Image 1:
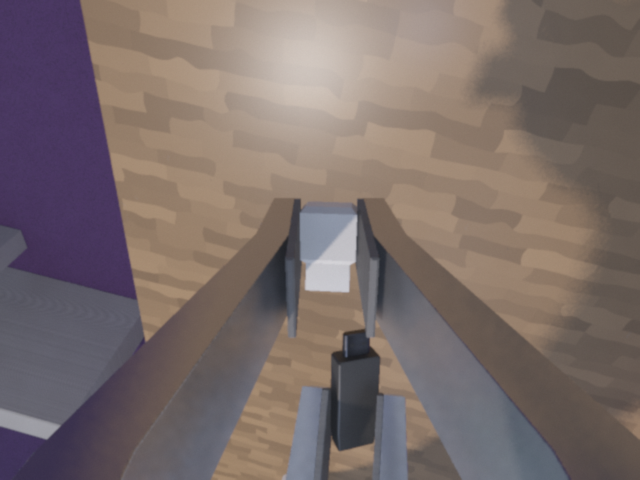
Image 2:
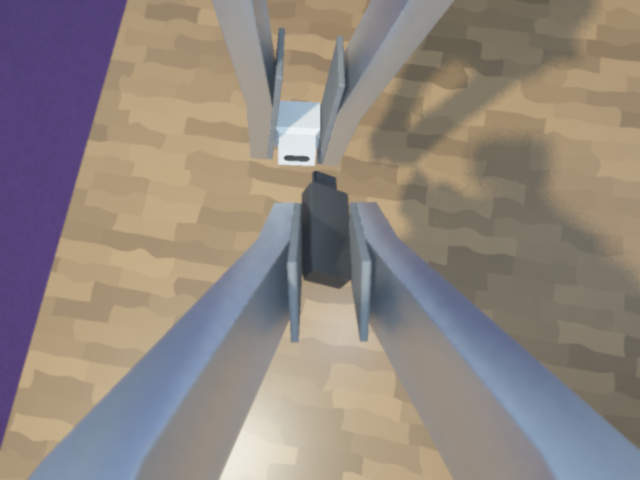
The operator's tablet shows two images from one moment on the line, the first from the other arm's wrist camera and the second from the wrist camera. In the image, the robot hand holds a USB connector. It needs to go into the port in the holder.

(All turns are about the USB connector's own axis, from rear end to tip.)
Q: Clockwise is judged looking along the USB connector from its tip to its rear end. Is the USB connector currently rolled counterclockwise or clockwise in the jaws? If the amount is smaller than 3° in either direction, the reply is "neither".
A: Counterclockwise
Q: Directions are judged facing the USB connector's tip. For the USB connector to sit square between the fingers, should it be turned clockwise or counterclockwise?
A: Clockwise
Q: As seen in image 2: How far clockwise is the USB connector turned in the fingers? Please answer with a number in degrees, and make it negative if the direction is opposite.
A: 28
